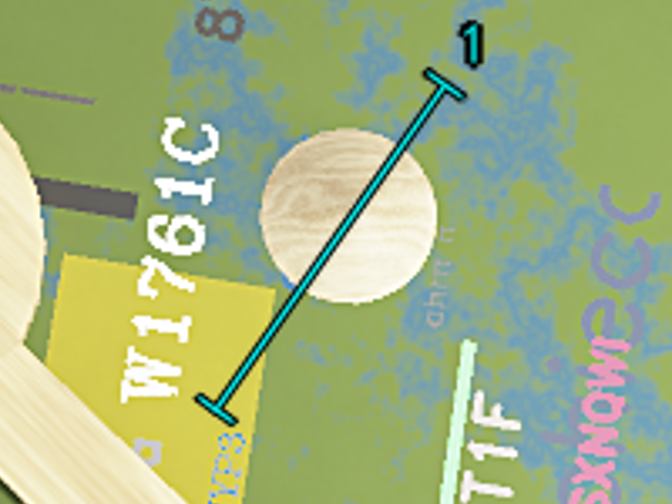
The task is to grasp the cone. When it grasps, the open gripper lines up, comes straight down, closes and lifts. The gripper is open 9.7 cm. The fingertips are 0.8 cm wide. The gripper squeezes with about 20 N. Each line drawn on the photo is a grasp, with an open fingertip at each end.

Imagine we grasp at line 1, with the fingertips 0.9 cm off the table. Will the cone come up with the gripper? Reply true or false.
false
